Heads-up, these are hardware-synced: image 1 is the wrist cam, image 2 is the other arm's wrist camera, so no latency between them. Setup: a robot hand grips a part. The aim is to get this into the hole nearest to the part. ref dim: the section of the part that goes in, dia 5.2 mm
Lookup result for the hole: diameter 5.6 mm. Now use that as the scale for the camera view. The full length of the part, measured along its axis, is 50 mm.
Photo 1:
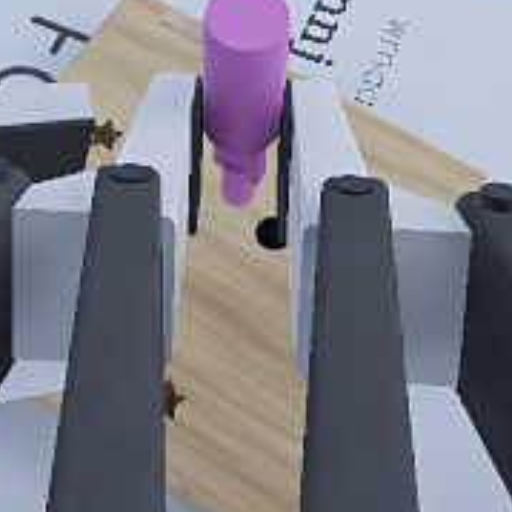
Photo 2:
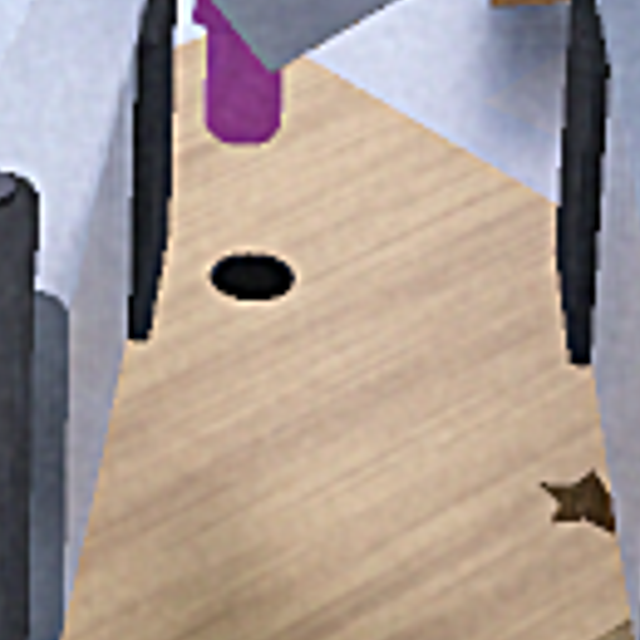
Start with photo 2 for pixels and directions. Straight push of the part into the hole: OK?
No. Shift the part 1.1 mm to the right and 6.1 mm away from the viewer. Then push it straight in.
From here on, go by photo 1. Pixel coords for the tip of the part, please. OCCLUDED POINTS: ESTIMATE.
(237, 192)
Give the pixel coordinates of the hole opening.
(273, 233)
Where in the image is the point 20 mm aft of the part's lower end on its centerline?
(241, 131)
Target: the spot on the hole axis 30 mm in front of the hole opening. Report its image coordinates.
(283, 148)
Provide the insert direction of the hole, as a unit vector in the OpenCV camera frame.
[0.03, 0.55, 0.84]
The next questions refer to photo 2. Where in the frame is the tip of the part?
(242, 128)
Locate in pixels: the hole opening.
(252, 276)
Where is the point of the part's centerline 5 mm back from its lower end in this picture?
(245, 63)
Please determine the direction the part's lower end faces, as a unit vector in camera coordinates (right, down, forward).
[-0.02, 0.90, 0.43]
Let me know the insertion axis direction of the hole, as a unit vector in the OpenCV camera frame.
[-0.02, 0.90, 0.43]
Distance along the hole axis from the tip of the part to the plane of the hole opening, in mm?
16.0 mm
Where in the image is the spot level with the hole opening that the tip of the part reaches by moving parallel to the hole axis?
(233, 325)
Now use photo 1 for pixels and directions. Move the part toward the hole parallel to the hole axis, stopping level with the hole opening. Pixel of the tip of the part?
(235, 235)
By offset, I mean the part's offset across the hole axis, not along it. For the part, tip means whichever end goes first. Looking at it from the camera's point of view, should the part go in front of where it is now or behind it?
behind
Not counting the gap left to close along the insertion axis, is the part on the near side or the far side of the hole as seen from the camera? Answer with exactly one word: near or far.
near
